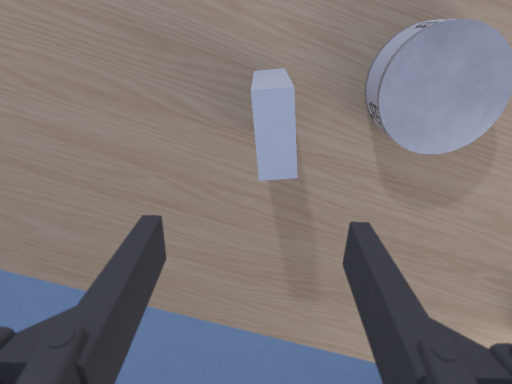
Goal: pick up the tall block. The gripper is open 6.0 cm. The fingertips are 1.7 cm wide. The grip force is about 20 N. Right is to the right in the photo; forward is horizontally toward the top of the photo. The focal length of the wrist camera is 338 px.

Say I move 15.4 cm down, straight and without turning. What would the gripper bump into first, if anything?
Nothing

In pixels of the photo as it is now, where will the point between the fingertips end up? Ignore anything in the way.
(258, 121)
